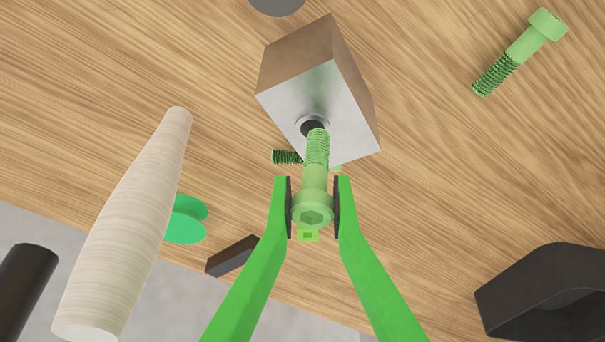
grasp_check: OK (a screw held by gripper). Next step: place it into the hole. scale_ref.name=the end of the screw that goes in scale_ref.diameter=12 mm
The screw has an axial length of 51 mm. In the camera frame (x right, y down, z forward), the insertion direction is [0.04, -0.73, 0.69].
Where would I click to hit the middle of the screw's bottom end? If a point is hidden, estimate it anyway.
(318,136)
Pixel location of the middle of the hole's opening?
(312,129)
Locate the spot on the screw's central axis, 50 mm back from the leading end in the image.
(311,215)
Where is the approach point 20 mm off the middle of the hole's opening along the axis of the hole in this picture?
(311,155)
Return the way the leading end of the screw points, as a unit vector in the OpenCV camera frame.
[0.09, -0.72, 0.68]
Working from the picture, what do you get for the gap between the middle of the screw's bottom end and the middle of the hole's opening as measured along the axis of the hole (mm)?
7.0 mm
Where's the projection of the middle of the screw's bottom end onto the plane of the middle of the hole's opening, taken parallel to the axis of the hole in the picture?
(318,127)
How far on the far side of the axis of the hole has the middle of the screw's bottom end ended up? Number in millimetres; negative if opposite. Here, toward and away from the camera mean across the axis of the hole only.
-1.2
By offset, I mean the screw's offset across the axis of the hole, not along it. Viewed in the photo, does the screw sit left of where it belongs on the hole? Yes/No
No
